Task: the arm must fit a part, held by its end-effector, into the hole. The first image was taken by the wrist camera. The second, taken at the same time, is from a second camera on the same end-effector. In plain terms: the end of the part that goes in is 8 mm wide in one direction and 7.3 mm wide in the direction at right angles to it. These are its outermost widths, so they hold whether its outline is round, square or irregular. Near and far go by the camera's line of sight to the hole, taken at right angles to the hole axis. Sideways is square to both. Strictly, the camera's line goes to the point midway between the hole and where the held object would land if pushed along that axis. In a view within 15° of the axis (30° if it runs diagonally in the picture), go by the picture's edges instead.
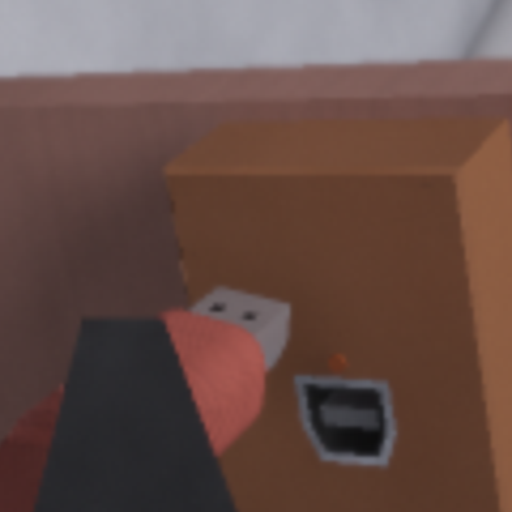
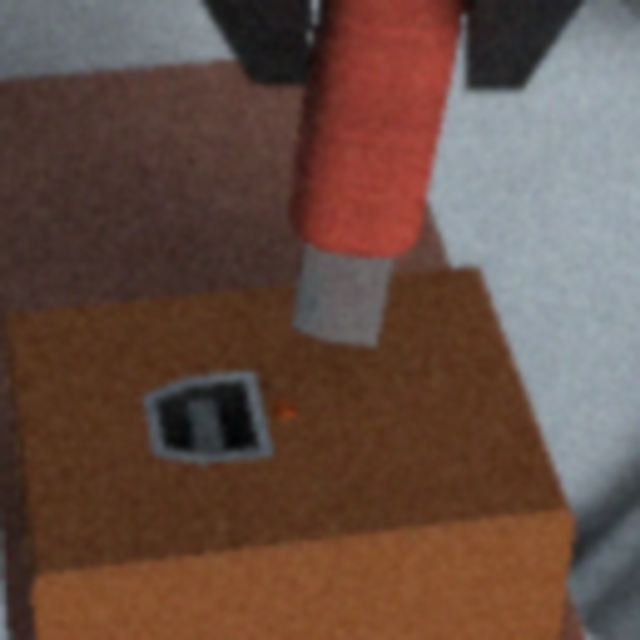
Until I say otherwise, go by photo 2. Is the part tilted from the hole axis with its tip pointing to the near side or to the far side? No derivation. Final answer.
far side

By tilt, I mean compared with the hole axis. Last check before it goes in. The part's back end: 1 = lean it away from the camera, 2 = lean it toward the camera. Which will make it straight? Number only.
1

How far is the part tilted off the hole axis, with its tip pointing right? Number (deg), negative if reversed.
-6

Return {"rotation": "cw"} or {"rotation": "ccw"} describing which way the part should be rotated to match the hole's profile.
{"rotation": "ccw"}

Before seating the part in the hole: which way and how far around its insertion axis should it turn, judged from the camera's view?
counterclockwise 13°

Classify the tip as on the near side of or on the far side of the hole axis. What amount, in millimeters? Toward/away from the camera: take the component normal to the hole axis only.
9 mm to the far side

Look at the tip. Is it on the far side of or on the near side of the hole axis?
far side

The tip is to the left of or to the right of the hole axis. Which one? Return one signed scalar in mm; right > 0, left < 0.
11
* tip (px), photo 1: x=252, y=327
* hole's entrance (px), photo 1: x=347, y=421
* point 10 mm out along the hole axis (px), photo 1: x=310, y=466
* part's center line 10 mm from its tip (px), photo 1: x=213, y=360
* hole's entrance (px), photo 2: x=205, y=419
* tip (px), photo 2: x=335, y=312
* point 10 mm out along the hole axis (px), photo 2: x=204, y=332
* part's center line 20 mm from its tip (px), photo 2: x=367, y=135
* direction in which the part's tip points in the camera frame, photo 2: [-0.14, 0.74, 0.66]
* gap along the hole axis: 4 mm
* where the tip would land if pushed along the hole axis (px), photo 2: x=333, y=349
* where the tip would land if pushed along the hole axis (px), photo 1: x=269, y=309
